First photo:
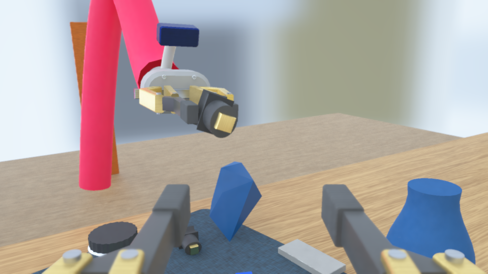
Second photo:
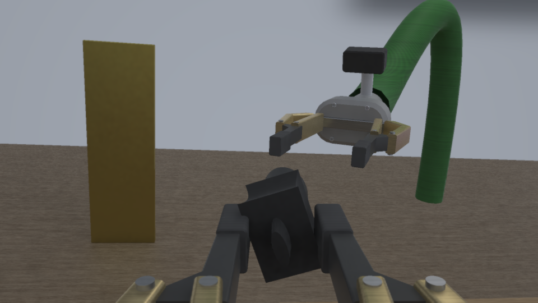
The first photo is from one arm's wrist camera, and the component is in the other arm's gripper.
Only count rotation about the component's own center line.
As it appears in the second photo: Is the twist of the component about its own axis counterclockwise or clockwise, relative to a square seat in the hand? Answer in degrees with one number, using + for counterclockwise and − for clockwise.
+18

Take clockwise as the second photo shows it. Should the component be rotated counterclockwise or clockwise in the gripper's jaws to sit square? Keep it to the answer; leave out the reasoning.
Clockwise

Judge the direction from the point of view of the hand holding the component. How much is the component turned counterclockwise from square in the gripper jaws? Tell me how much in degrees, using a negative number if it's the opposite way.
+18
